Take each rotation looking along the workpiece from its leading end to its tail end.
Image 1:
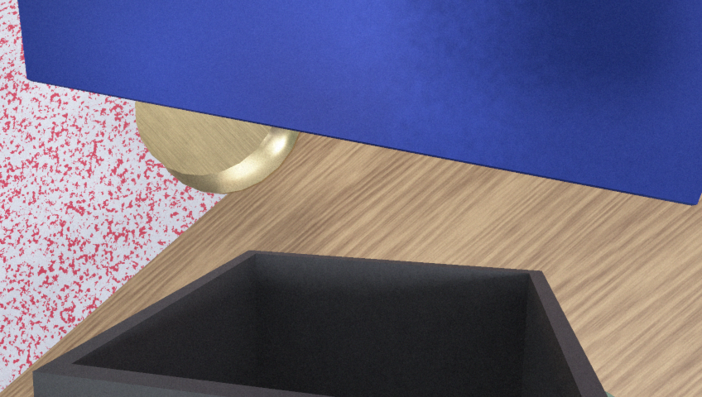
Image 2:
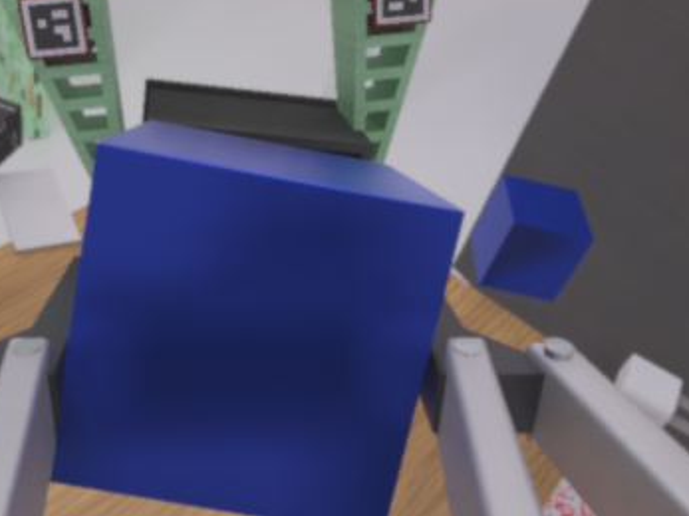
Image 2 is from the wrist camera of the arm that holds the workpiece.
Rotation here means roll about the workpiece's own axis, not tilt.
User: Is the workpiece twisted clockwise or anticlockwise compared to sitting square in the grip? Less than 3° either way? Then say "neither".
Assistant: anticlockwise
